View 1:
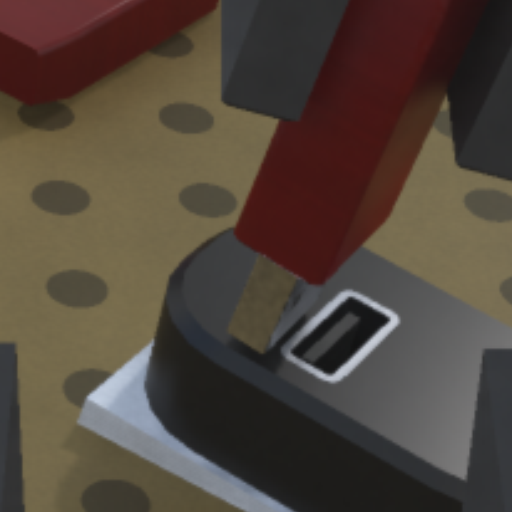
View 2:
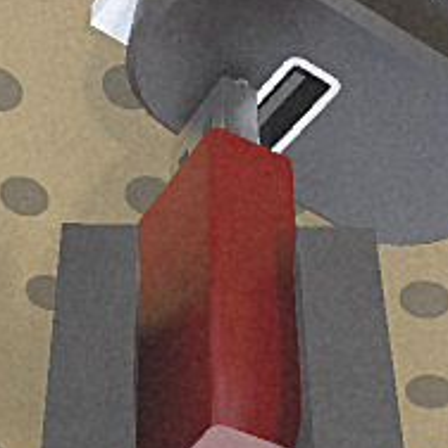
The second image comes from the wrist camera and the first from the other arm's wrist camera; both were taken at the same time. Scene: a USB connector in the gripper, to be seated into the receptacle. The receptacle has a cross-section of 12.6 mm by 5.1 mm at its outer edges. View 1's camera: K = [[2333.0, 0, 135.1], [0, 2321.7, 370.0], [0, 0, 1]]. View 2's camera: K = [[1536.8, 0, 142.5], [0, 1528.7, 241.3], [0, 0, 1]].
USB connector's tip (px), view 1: x=271, y=316
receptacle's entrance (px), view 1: x=340, y=335
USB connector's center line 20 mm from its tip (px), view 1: x=339, y=164
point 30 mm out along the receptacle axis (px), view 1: x=416, y=94
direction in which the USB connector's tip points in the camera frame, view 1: [-0.28, 0.70, 0.66]
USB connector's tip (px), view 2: x=212, y=118
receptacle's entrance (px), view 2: x=280, y=110
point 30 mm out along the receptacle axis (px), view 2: x=260, y=299
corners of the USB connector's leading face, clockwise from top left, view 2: x=222, y=73, x=258, y=89, x=203, y=160, x=169, y=145
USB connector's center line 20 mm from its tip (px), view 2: x=214, y=243
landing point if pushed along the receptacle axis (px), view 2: x=214, y=109
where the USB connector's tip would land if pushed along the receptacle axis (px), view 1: x=268, y=328
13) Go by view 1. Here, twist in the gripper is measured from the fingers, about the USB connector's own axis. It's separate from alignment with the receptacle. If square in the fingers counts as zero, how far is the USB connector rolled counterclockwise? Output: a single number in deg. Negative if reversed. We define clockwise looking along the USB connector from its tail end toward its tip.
-29
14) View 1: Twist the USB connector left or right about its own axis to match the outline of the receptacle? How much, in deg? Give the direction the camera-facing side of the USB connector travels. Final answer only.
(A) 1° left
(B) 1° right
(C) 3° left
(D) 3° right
C
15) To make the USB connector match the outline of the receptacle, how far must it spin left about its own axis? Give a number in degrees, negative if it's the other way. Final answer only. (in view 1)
+3
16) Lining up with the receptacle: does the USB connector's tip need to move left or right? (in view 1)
right
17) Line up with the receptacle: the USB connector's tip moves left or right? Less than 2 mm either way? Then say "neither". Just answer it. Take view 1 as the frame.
right
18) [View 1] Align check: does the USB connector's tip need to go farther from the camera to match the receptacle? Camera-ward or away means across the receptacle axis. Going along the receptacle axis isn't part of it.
yes
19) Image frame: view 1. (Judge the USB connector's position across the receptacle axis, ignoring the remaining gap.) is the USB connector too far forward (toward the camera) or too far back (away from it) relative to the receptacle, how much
too far forward, 2.2 mm
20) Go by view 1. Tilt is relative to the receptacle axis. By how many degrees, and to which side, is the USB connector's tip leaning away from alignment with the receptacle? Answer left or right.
6 degrees, left
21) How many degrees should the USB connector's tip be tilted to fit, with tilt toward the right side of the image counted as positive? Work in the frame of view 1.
6°
